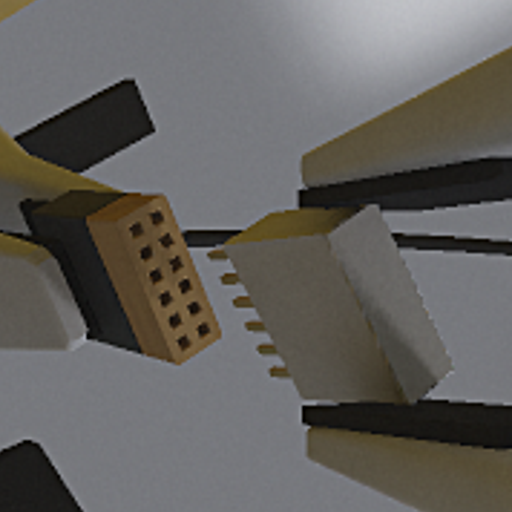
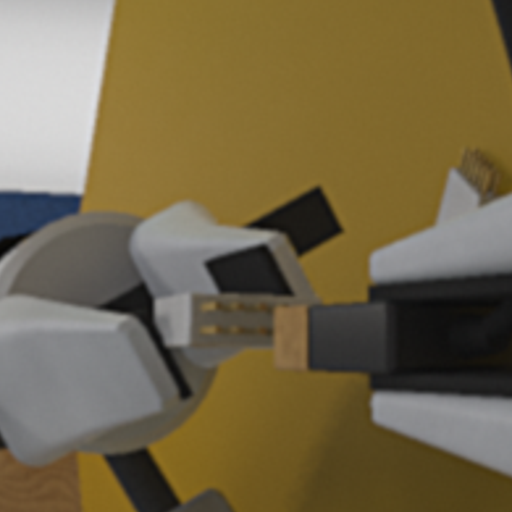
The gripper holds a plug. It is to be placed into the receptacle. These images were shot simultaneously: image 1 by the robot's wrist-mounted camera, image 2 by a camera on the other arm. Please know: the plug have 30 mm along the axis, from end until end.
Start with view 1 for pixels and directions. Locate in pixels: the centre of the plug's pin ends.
(252, 307)
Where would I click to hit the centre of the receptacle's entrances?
(171, 280)
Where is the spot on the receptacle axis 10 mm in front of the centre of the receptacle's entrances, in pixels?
(211, 288)
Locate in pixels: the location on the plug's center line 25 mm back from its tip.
(366, 304)
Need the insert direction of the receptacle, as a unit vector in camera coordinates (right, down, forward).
[-0.43, -0.09, 0.90]
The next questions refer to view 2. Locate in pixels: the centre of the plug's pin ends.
(274, 319)
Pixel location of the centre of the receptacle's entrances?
(344, 338)
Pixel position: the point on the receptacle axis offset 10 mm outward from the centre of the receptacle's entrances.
(308, 338)
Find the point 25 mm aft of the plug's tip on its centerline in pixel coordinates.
(224, 324)
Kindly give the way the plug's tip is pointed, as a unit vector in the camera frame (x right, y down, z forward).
[0.22, -0.02, -0.97]
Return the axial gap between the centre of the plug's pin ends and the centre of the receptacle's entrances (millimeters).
13.2 mm
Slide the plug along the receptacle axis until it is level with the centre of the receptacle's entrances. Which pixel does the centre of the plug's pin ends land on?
(319, 317)
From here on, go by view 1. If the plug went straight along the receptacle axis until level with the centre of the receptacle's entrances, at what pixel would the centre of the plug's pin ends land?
(197, 296)
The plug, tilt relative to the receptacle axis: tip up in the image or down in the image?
down
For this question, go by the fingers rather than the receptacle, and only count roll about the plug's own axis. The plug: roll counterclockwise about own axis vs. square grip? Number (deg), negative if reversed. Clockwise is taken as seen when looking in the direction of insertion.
30
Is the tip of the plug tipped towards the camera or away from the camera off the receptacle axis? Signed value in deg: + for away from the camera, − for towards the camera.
6
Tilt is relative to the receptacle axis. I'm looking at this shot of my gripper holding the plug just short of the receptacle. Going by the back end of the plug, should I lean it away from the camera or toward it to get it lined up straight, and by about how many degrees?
Away from the camera, 6°
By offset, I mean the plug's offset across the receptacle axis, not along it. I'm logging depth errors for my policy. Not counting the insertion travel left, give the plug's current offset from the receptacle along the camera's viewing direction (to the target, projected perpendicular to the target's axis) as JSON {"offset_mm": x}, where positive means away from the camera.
{"offset_mm": 4.7}
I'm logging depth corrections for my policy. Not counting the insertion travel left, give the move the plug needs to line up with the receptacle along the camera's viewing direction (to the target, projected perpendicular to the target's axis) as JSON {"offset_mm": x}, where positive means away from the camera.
{"offset_mm": -4.7}
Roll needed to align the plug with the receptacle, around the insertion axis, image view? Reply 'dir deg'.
cw 2
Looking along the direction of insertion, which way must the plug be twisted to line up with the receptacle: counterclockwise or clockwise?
clockwise
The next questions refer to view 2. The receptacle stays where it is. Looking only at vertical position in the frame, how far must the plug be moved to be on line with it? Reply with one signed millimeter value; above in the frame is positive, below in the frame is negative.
-3.0 mm
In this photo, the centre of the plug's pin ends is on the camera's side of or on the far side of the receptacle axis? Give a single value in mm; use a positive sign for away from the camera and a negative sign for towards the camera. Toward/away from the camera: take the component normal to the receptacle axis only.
-4.0
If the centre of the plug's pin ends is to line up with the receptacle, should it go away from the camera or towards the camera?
away
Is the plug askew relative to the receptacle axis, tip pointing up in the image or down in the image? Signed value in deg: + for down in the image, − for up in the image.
-1
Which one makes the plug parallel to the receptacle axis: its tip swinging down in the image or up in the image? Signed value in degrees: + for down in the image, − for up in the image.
1
